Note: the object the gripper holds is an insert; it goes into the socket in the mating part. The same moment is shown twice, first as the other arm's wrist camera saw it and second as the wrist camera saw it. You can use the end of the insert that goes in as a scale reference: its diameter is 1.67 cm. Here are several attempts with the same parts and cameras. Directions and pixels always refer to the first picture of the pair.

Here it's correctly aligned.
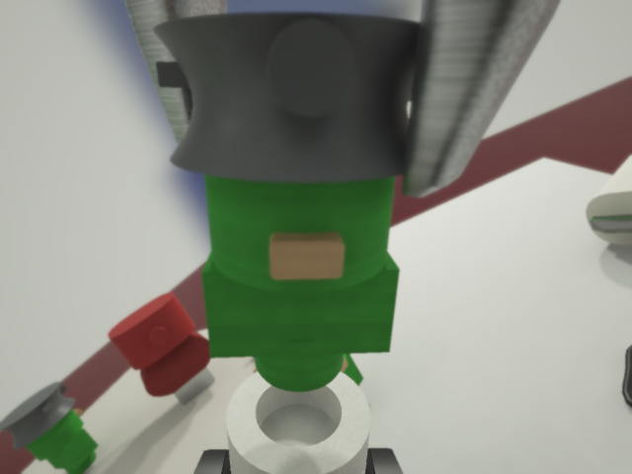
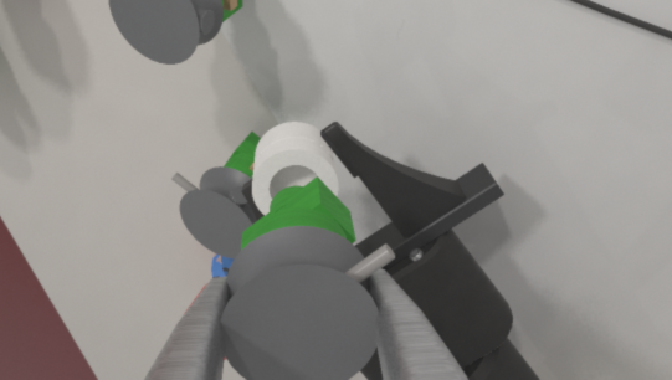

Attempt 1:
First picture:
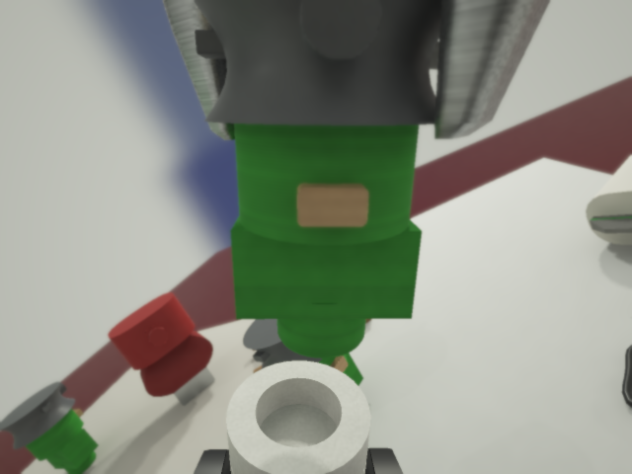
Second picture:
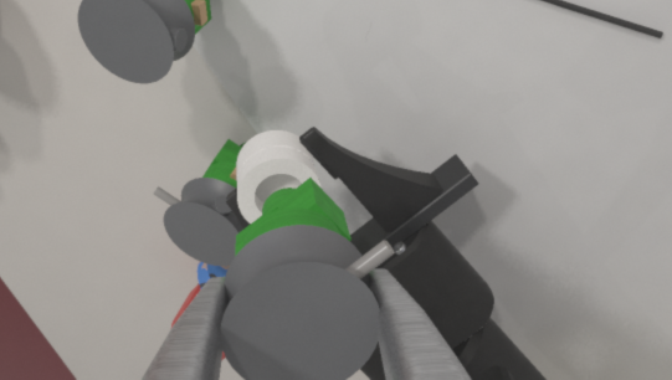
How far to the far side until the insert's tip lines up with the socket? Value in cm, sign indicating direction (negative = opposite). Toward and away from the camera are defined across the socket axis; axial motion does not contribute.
-0.3
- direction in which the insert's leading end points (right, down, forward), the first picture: [-0.01, 0.94, 0.34]
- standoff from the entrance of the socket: 1.7 cm

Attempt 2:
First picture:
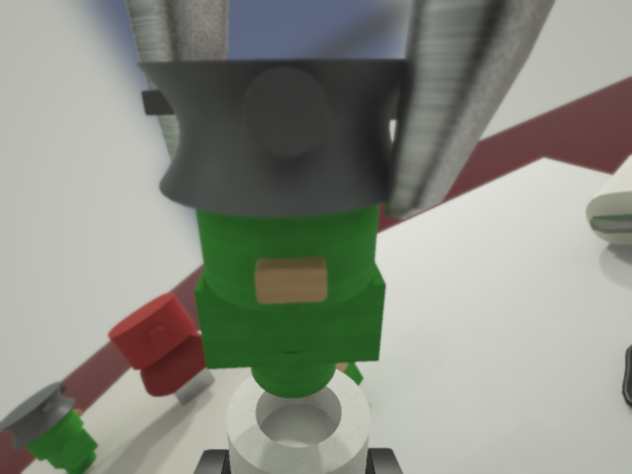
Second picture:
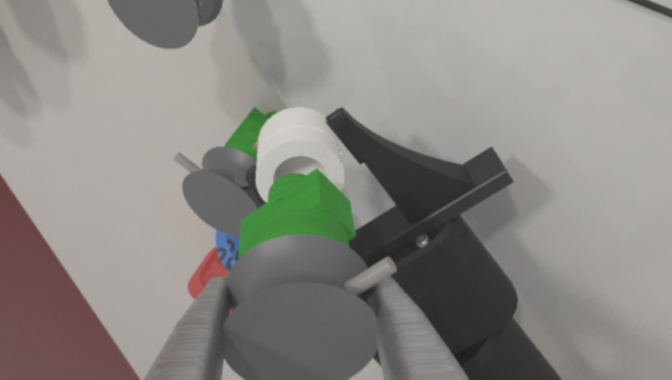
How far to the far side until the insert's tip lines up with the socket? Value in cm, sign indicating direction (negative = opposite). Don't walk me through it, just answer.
-0.2
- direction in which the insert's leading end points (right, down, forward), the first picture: [0.01, 0.90, 0.43]
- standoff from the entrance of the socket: 0.9 cm

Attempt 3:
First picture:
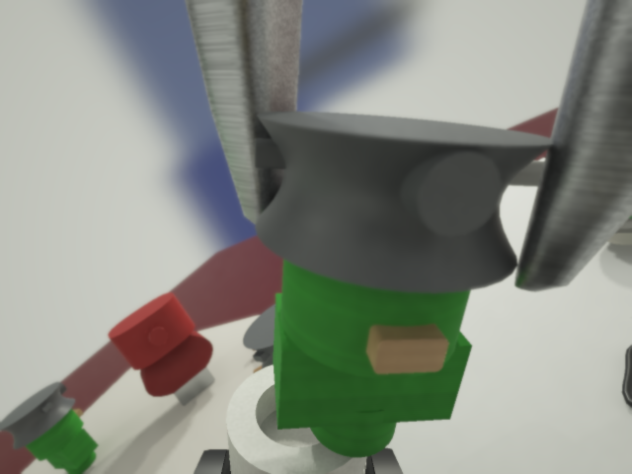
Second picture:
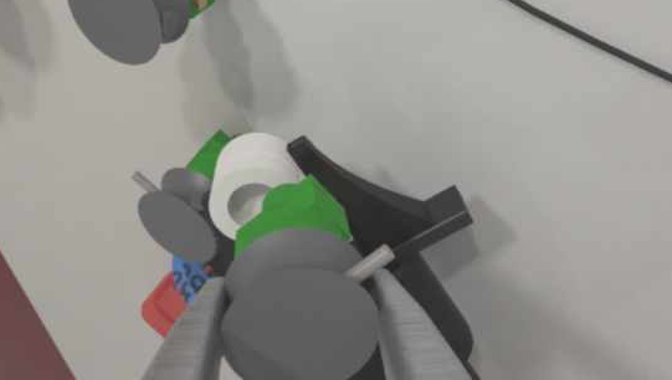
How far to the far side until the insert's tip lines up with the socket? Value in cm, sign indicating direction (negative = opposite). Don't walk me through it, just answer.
0.3
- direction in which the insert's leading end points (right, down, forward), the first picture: [-0.07, 0.92, 0.39]
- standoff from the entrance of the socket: 0.2 cm

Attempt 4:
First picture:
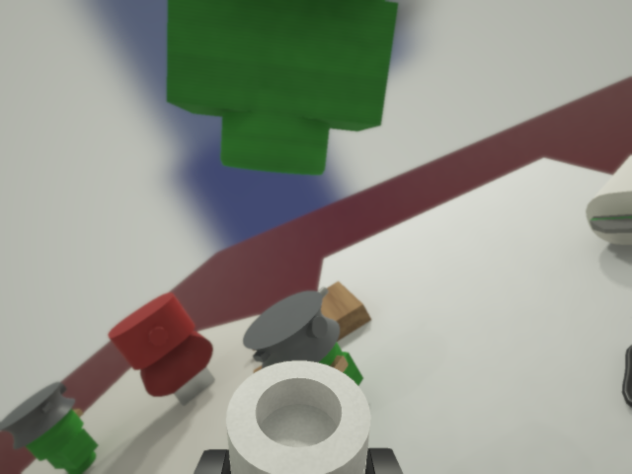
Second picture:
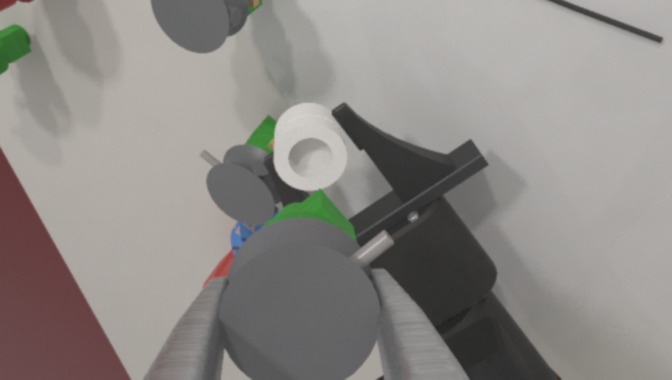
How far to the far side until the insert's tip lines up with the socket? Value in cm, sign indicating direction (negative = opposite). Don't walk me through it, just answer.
-0.4
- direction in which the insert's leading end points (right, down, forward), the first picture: [-0.10, 0.97, 0.23]
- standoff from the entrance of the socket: 4.8 cm

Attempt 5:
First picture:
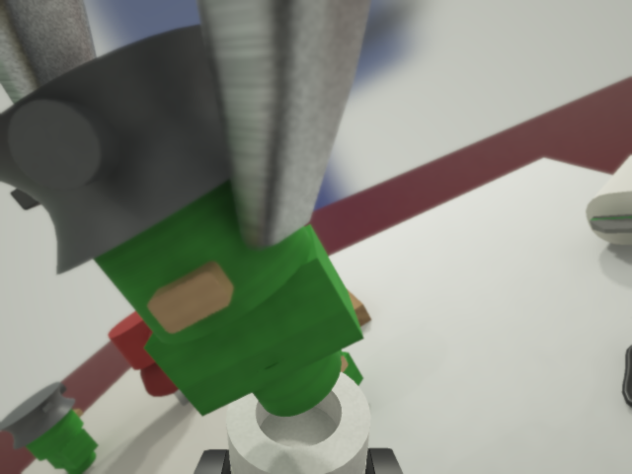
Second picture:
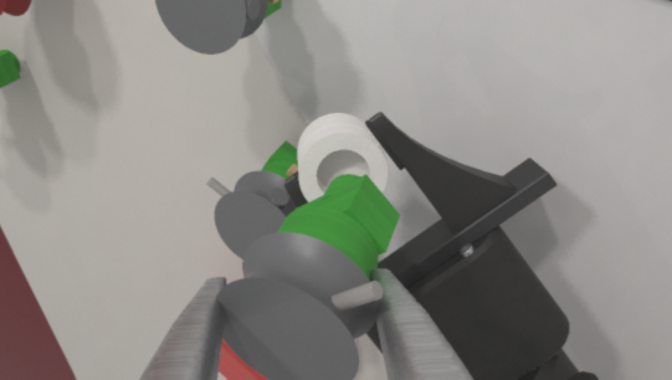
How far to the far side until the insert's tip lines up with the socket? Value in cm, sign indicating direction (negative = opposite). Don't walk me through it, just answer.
0.3
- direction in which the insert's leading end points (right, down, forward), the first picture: [0.48, 0.82, 0.33]
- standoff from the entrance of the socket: 1.1 cm
